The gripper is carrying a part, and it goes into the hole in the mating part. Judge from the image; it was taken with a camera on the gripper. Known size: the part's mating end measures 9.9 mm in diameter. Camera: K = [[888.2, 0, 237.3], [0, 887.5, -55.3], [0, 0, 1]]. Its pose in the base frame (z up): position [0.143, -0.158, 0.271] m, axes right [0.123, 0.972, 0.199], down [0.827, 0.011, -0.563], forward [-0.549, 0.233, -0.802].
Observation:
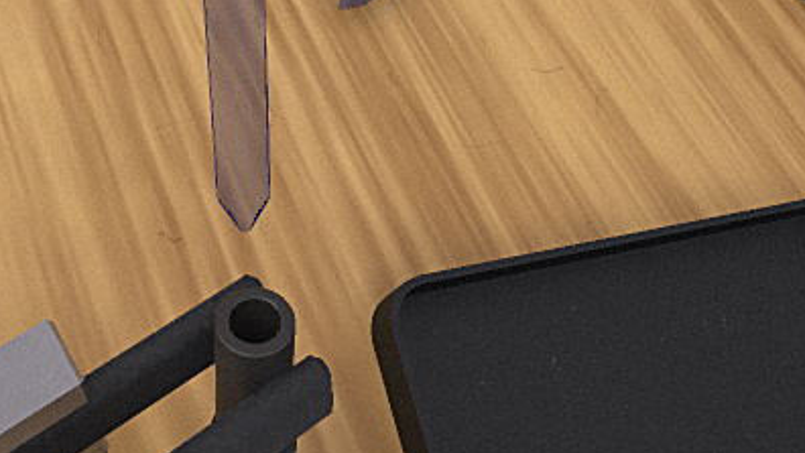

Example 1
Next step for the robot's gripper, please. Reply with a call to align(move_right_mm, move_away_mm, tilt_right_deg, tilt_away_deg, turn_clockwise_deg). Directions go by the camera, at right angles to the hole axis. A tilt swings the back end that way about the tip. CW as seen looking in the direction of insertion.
align(2.1, -1.1, 2, 0, 0)

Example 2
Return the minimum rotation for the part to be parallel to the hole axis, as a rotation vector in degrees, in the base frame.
[-2, 0, -1]

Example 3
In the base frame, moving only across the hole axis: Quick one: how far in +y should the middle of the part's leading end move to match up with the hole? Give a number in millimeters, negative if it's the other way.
2

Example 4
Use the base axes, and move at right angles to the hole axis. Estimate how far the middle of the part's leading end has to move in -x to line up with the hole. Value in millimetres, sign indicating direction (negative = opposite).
-1

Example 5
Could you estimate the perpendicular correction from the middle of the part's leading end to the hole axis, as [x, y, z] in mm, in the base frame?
[1.3, 1.8, 0.9]

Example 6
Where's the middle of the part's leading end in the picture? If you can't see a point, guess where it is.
[245, 227]

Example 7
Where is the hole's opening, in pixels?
[254, 319]

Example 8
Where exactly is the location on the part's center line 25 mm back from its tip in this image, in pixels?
[240, 125]

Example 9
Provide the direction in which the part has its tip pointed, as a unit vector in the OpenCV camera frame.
[0.04, 0.87, 0.50]

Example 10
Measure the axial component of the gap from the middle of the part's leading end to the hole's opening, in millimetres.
25

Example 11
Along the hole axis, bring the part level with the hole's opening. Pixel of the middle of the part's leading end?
[244, 314]

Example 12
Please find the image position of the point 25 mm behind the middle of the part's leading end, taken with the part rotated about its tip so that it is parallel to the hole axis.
[245, 125]

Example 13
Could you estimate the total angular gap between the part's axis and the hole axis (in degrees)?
2
